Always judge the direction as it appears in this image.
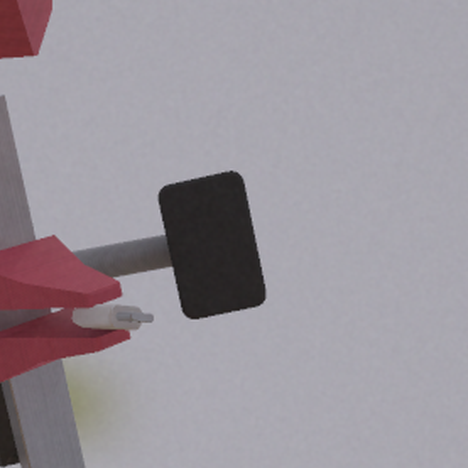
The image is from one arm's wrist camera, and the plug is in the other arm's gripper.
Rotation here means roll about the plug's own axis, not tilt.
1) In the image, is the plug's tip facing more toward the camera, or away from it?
toward
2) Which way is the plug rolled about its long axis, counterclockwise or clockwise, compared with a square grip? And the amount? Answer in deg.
clockwise, 21°
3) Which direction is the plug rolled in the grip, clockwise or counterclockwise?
clockwise
